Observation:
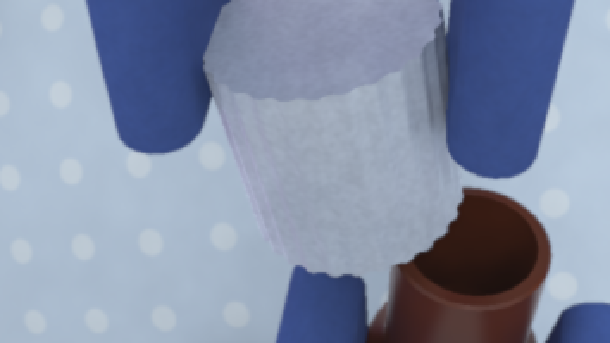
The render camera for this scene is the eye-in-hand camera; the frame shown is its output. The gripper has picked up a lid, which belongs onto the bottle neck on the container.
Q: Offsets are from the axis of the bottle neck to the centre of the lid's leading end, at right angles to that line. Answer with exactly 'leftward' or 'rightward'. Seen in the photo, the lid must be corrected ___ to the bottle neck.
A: rightward
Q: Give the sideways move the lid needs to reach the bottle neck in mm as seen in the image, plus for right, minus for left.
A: +13 mm
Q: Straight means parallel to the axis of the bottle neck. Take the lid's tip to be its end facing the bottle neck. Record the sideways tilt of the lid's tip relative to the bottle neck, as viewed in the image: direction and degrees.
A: Right, 11°
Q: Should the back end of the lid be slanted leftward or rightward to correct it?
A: It should be slanted rightward.
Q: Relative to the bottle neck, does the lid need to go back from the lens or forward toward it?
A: Forward toward the lens, 2 mm.
